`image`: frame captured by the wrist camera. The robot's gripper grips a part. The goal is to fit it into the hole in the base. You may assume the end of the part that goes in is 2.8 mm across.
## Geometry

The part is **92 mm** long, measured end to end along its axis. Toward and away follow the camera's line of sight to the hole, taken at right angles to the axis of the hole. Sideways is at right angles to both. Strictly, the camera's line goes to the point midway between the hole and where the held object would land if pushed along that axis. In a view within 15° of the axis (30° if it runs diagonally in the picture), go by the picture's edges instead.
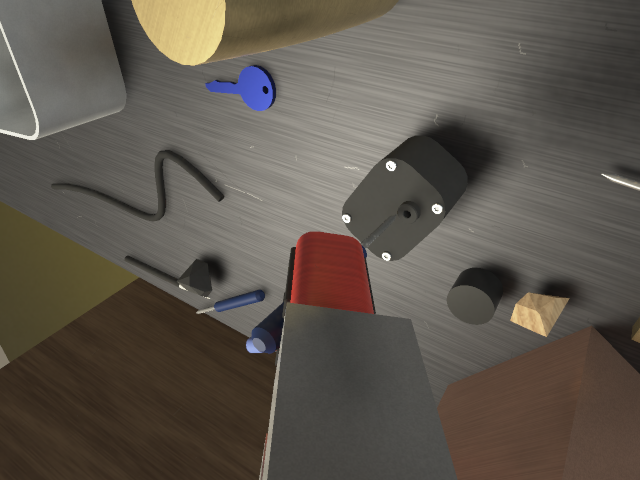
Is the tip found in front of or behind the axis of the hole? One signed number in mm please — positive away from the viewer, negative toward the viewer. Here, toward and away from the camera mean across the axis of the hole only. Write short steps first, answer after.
Tip at (395, 214), hole at (406, 214)
Gap along the axis ≈ 0.2 mm
Pushed straight in, it lands at (396, 214)
Its miss has a component of 7.4 px away from the viewer
Scale that way ≈ 1.96 px/mm
Offset = 7.4 / 1.96 = 3.8 mm
Answer: 3.8
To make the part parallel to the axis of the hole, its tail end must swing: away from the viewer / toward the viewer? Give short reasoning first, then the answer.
If it were straight, the part would be seen about 37° from end-on
It's seen about 33° from end-on
Its tail end leans 37 - 33 = 4° toward the viewer, so its tip points away from the viewer
Answer: Away
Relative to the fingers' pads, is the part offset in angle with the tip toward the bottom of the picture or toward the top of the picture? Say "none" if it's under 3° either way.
Up
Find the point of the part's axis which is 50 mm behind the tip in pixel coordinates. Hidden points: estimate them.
(336, 270)
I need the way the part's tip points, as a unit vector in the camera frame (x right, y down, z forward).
[0.52, -0.42, 0.74]
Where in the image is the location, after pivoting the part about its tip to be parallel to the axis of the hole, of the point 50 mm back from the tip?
(335, 278)
